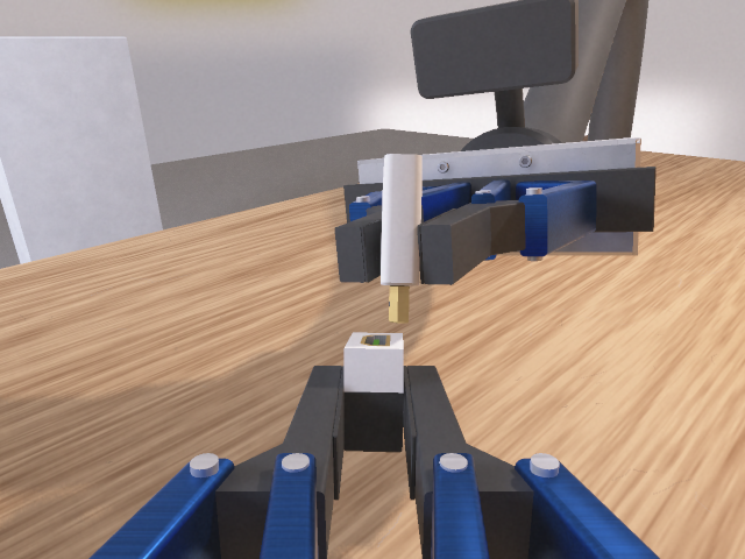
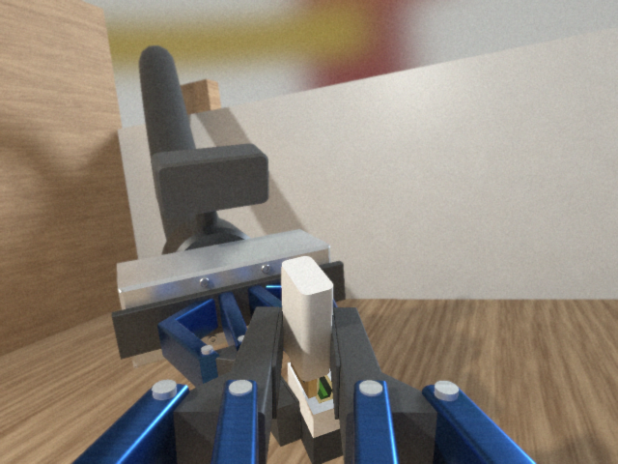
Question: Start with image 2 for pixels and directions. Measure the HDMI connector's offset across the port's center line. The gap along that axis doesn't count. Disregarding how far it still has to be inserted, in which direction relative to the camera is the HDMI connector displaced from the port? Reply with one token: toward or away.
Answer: toward
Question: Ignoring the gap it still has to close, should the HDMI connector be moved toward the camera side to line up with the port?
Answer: No
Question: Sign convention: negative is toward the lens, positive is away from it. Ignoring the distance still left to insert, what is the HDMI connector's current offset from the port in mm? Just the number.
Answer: -4.0
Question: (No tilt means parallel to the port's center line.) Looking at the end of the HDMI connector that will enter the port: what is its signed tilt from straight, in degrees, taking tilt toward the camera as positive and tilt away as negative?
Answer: -4°
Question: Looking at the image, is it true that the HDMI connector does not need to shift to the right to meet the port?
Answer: No
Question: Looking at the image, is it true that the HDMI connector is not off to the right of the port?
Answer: Yes
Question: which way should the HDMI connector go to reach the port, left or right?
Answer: right
